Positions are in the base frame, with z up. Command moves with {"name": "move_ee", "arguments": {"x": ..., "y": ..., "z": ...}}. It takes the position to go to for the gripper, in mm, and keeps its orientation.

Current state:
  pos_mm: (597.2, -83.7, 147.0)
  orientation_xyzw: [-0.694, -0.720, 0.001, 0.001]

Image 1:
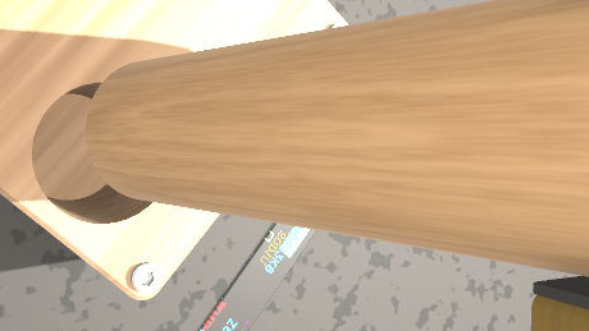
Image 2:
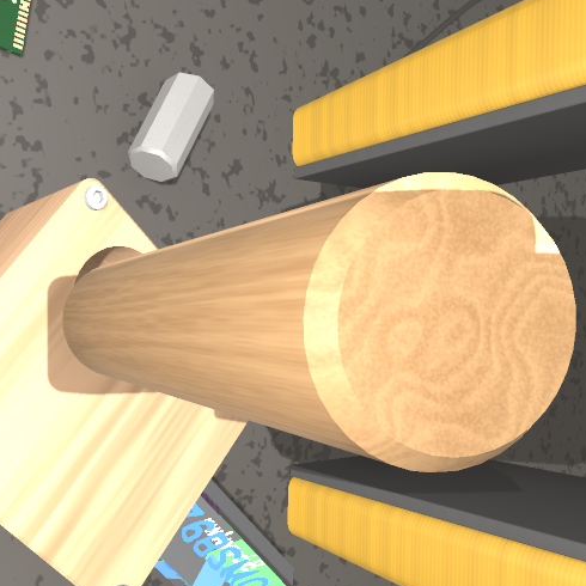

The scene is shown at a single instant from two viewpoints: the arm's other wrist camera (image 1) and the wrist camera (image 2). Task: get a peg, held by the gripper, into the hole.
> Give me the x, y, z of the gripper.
(597.2, -83.7, 147.0)
